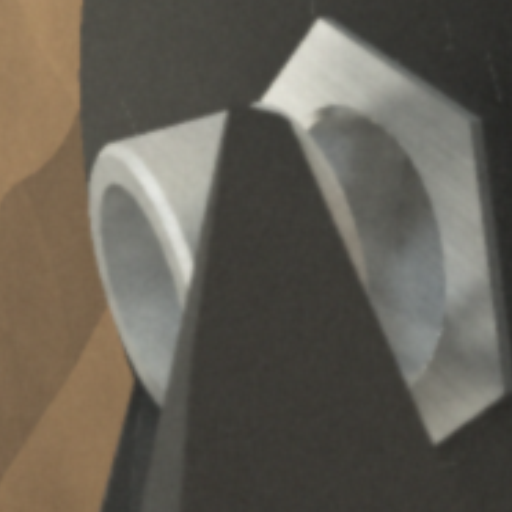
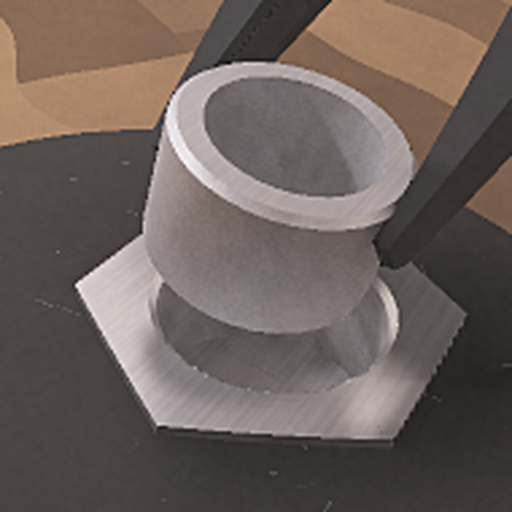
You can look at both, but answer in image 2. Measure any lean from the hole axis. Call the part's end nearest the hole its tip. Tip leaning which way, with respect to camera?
Away from the camera.

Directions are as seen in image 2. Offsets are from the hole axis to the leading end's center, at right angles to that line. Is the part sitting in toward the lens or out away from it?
out

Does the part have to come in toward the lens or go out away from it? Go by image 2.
in

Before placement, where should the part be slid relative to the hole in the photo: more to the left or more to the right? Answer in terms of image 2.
It should be slid more to the right.

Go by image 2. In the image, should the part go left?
No

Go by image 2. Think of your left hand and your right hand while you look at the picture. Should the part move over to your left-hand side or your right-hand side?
It should move over to the right-hand side.

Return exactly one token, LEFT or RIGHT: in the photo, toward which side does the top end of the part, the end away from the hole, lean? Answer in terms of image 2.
RIGHT

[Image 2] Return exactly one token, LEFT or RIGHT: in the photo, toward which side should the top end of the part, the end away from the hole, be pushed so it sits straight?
LEFT

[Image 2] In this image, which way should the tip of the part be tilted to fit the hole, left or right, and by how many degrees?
Right, 9.0 degrees
